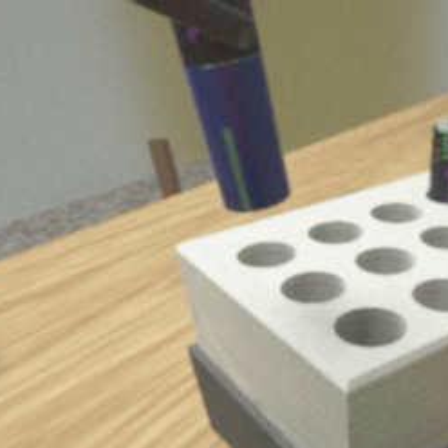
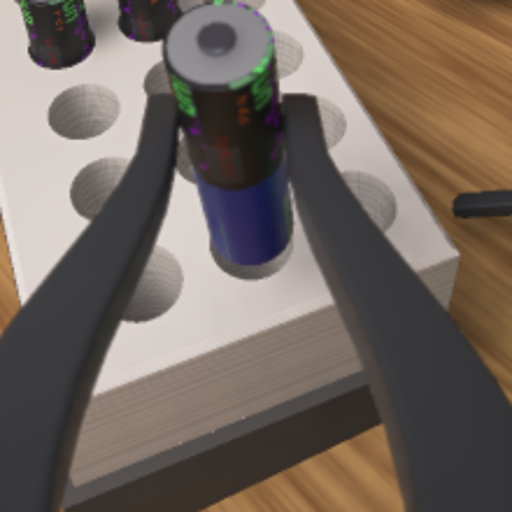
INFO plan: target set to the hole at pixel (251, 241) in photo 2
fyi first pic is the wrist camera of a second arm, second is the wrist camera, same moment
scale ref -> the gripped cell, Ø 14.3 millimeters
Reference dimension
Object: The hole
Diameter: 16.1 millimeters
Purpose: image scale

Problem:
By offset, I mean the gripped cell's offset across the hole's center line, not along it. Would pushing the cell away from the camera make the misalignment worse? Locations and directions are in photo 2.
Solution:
No

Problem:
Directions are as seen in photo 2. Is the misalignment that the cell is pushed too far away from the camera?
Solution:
No

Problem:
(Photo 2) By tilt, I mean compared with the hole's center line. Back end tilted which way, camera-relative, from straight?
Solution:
Toward the camera.

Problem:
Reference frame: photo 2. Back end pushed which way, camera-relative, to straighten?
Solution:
Away from the camera.

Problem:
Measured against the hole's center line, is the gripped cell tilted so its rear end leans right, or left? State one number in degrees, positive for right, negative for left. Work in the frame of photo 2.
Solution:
-4

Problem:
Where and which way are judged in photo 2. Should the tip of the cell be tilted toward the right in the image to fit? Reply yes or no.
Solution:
no
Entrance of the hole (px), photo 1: (313, 286)
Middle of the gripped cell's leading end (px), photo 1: (258, 200)
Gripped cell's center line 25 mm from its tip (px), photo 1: (222, 59)
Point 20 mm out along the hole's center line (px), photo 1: (307, 201)
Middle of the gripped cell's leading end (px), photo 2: (251, 225)
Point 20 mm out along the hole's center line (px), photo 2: (248, 179)
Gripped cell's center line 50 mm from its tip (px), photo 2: (217, 42)
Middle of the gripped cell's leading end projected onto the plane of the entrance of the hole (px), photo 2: (254, 292)
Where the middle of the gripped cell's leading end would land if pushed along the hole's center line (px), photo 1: (270, 293)

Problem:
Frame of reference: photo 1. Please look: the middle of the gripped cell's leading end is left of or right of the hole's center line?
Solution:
Left

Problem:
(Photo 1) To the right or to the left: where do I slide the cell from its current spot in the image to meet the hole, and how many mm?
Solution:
To the right, 10.3 mm
